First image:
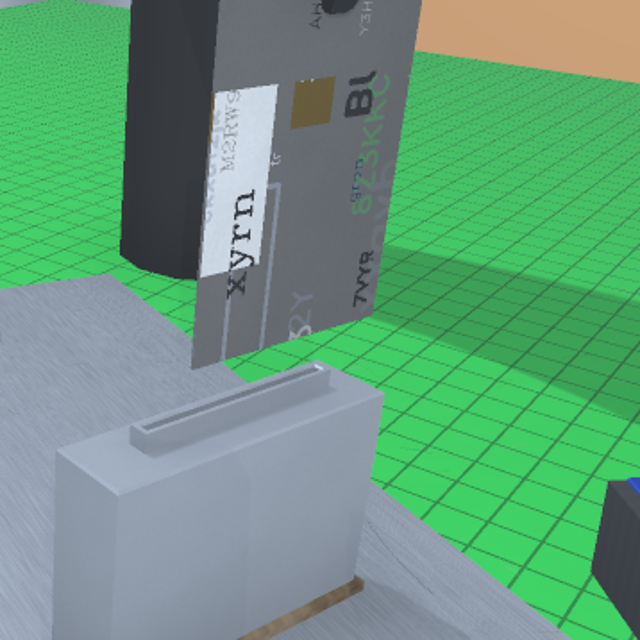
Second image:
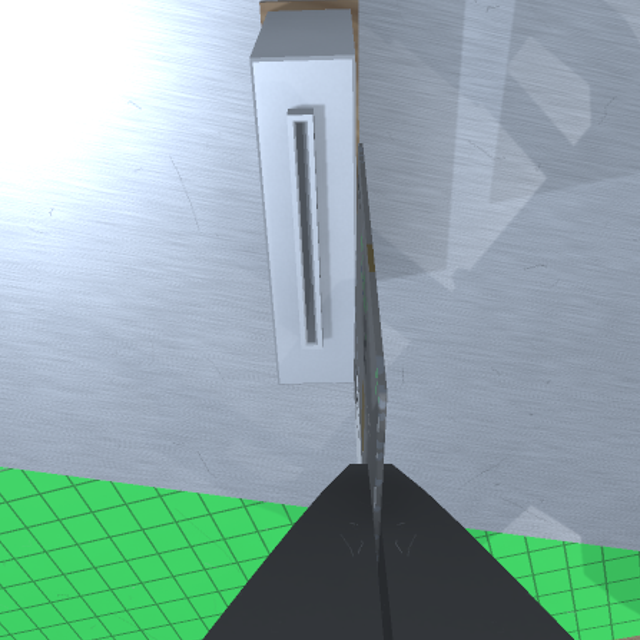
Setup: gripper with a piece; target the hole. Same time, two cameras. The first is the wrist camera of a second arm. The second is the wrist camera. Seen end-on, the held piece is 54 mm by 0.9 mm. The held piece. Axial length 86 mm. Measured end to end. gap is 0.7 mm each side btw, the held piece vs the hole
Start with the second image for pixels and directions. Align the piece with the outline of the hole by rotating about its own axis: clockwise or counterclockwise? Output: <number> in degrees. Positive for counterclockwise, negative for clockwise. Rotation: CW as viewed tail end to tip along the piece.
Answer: 2
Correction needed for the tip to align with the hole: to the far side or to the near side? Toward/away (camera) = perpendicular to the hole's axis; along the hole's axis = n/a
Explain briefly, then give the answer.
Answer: The second image: tip at [357, 269], hole at [306, 244]
The first image: tip at [286, 341], hole at [235, 395]
Let g be the gap along the axis, d the offset away from the second image's camera, and s the offset to the right in the second image
s ≈ 11.7 mm
In the second image it looks 4.5 mm out along the axis: 0.41 g + 0.91 d - 0.07 s = 4.5
In the first image it looks 12.9 mm out along the axis: 0.89 g - 0.32 d - 0.33 s = 12.9
Solving: g = 18.0 mm, d = -2.3 mm
Answer: Far side
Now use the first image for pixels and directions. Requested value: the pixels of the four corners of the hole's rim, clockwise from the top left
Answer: [141, 424], [314, 365], [320, 368], [147, 428]
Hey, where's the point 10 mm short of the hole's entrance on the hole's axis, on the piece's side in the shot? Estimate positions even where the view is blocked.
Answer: [239, 356]
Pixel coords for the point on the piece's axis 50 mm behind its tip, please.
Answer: [313, 113]
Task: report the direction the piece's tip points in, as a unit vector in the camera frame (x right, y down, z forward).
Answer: [-0.03, 0.89, 0.46]
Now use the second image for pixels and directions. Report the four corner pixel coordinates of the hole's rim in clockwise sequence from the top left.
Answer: [295, 124], [305, 123], [315, 343], [307, 343]
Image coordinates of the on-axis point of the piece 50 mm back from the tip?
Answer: [365, 403]
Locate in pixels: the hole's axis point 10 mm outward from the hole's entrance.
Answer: [305, 262]
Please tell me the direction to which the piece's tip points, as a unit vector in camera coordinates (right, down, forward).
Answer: [0.00, -0.62, 0.78]
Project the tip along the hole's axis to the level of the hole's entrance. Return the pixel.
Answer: [355, 235]
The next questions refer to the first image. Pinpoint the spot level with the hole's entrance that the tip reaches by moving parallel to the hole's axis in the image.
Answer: [277, 413]
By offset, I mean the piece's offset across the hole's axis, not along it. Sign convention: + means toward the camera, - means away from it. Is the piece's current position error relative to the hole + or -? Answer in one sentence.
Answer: The error is +.
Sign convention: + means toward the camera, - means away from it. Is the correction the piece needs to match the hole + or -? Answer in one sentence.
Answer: The correction is -.
